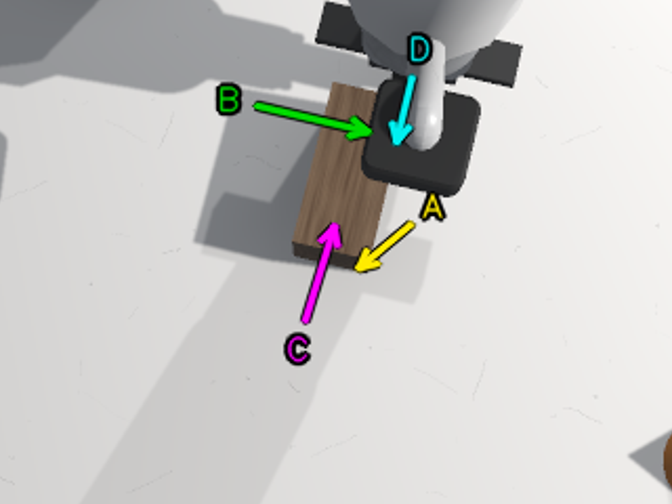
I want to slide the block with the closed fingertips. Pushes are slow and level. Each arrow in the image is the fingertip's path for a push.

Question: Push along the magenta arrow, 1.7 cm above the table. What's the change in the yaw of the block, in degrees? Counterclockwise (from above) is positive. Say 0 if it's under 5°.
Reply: 0
